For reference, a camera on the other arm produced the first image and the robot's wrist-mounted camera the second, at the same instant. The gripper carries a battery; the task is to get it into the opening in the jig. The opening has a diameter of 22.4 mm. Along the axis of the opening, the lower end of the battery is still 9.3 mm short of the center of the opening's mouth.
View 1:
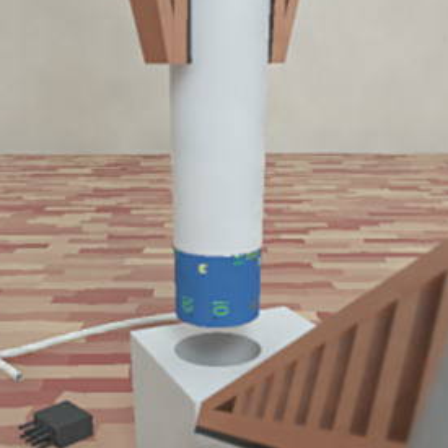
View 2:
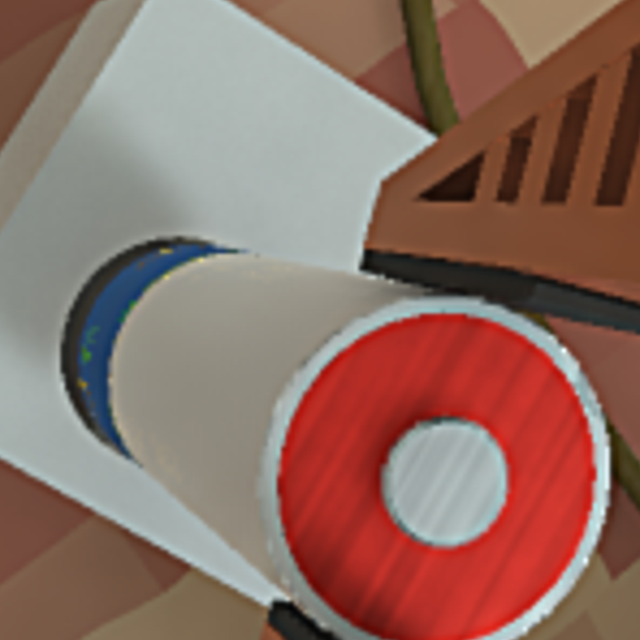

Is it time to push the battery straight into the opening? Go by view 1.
Yes. It's lined up and straight, so slide it straight in.
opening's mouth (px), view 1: (217, 348)
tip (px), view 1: (217, 313)
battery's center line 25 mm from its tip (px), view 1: (217, 213)
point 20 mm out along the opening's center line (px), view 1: (218, 273)
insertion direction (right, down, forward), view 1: [0.00, 0.90, 0.43]
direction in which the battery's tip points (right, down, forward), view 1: [0.00, 0.90, 0.43]
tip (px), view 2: (193, 358)
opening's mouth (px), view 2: (177, 352)
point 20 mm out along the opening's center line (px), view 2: (221, 374)
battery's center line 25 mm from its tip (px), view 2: (256, 388)
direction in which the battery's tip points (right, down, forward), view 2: [-0.30, 0.00, 0.95]
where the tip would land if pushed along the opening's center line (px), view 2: (173, 348)
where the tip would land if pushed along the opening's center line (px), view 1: (217, 347)
